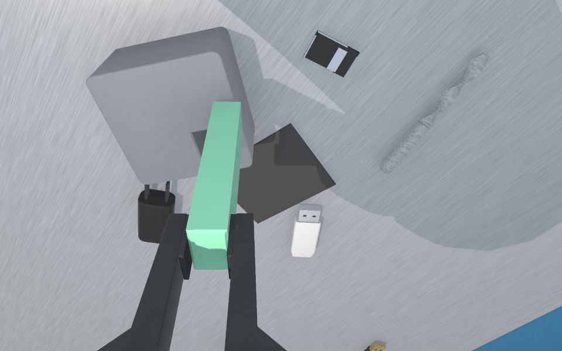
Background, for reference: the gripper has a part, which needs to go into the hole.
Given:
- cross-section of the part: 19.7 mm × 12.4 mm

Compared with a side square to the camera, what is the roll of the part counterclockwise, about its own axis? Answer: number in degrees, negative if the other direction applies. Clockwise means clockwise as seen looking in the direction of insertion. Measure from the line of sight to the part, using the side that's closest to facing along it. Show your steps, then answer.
Across its tip, its midline runs from (217, 119) to (239, 119)
Square to the camera, that would run from (217, 117) to (239, 120)
So it's rolled about 11° counterclockwise
=> 11
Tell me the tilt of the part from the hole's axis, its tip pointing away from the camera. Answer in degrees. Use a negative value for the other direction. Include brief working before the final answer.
If it were straight, the part would be seen about 30° from end-on
It's seen about 33° from end-on
Its tail end leans 33 - 30 = 3° away from the camera, so its tip points toward the camera
=> -3
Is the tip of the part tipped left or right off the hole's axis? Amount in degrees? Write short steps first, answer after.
Tip at (228, 119)
50 mm back along its center line: (218, 191)
If it were straight, that would be at (216, 185)
The difference has a component of 3.3 px right
At about 2.74 px/mm, that's 3.3 / 2.74 = 1.2 mm
Its tail end leans asin(1.2 / 50) = 1° that way, so its tip points left
=> Left, 1°
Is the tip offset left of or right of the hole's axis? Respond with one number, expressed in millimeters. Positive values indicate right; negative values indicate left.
5.8
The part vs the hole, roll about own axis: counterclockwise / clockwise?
Clockwise
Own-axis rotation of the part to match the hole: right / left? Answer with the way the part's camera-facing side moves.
Left
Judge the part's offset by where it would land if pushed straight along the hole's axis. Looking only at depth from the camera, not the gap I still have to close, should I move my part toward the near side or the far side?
Toward the far side.
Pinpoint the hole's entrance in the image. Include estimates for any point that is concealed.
(210, 147)
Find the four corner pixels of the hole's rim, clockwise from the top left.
(191, 133), (216, 128), (227, 161), (204, 165)
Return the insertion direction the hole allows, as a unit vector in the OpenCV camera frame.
[-0.02, -0.61, 0.79]
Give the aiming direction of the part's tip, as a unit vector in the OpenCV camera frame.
[-0.03, -0.65, 0.76]
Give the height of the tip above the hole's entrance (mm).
1.6 mm
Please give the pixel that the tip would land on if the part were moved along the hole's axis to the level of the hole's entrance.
(228, 117)
